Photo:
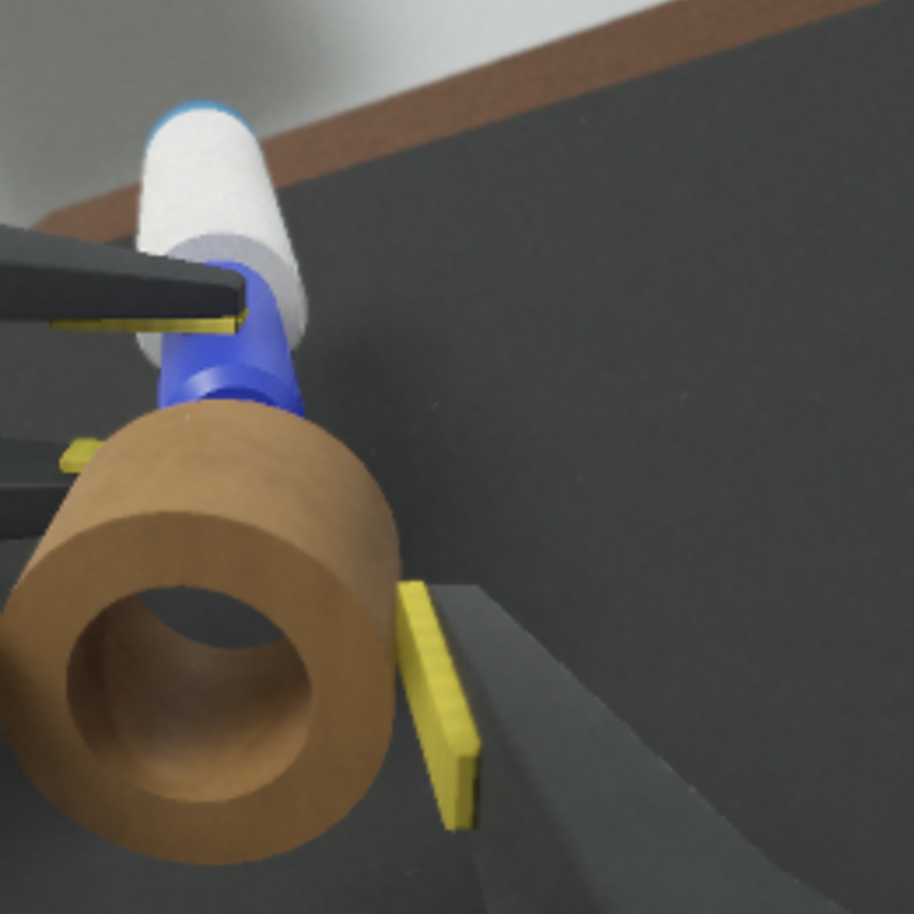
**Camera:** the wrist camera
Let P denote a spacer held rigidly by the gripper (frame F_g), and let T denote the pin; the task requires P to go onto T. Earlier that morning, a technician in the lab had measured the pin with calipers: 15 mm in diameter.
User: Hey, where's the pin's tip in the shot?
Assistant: (233, 441)
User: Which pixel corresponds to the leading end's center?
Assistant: (228, 557)
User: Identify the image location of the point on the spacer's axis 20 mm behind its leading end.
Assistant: (190, 688)
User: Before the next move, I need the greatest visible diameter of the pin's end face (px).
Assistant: 116 px
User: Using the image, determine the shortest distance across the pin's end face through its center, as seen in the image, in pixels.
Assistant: 107 px
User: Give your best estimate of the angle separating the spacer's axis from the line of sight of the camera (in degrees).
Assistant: 27.4 degrees
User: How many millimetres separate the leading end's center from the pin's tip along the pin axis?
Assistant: 29.0 mm
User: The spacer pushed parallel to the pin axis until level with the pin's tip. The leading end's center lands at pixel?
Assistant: (217, 428)
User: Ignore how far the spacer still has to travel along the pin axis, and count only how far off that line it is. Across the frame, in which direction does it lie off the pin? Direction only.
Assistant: left
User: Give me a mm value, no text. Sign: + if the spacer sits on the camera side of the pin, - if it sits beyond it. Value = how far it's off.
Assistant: 1.5
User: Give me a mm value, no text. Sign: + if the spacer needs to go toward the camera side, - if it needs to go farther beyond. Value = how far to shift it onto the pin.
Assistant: -1.5
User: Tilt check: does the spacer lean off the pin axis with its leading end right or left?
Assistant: right
